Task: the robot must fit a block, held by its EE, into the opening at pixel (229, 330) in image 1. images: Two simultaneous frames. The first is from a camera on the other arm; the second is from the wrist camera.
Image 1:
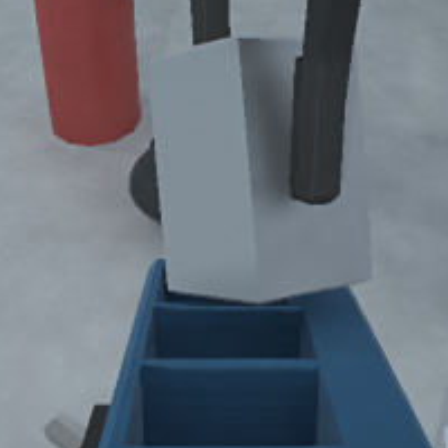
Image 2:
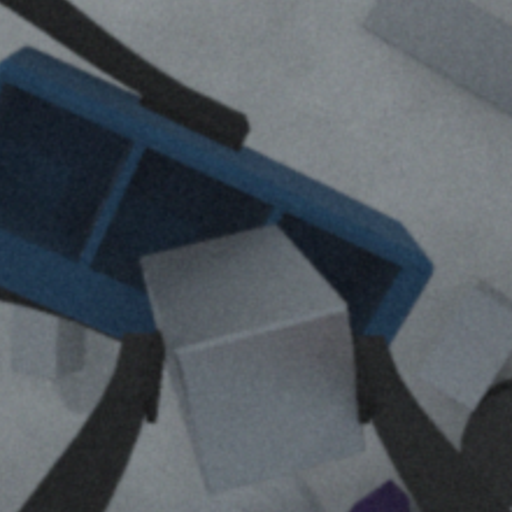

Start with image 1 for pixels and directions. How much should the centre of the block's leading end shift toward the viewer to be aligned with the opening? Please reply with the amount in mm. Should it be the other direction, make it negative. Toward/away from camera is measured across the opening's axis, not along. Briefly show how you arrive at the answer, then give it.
Image 1: leading end at (269, 287), opening at (229, 330)
Image 2: leading end at (220, 302), opening at (180, 237)
Let g be the gap along the axis, d the offset away from image 1's camera, and s the offset to the right in image 1
s ≈ 7.9 mm
In image 1 it looks 8.9 mm out along the axis: 0.94 g + 0.33 d - 0.01 s = 8.9
In image 2 it looks 8.8 mm across the axis (right is positive): 0.88 d - 0.47 s = 8.8
Solving: g = 4.6 mm, d = 14.2 mm
=> 14.2

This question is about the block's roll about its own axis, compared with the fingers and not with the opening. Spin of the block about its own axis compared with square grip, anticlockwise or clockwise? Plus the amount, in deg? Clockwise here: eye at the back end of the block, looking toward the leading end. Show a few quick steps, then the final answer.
Across its leading end, its midline runs from (213, 298) to (319, 276)
Square in the fingers, that would run from (206, 297) to (327, 277)
So it's rolled about 12° anticlockwise
=> Anticlockwise, 12 deg

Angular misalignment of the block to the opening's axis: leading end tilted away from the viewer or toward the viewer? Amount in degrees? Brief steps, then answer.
If it were straight, the block would be seen about 74° from end-on
It's seen about 81° from end-on
Its back end leans 81 - 74 = 7° away from the viewer, so its leading end points toward the viewer
=> Toward, 7 deg

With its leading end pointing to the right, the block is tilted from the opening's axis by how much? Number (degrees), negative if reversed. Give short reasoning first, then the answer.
Leading end at (269, 287)
30 mm back along its center line: (257, 140)
If it were straight, that would be at (271, 141)
The difference has a component of 13.4 px to the left
At about 5.0 px/mm, that's 13.4 / 5.0 = 2.7 mm
Its back end leans asin(2.7 / 30) = 5° that way, so its leading end points to the right
=> 5

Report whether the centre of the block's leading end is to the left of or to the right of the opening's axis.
Right

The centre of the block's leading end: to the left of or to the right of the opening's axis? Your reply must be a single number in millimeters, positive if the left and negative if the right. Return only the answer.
-7.9
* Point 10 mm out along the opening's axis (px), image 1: (229, 280)
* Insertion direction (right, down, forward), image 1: [0.00, 0.94, 0.34]
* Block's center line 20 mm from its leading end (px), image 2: (239, 338)
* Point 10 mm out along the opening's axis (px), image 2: (180, 252)
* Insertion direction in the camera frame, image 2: [-0.05, -0.34, 0.94]
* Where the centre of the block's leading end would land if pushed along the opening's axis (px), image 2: (219, 294)
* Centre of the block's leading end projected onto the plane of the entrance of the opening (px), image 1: (268, 308)

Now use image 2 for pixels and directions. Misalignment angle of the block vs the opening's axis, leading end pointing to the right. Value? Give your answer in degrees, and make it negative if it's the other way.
-9

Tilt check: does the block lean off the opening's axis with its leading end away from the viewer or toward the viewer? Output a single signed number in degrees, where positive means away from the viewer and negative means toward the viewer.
1
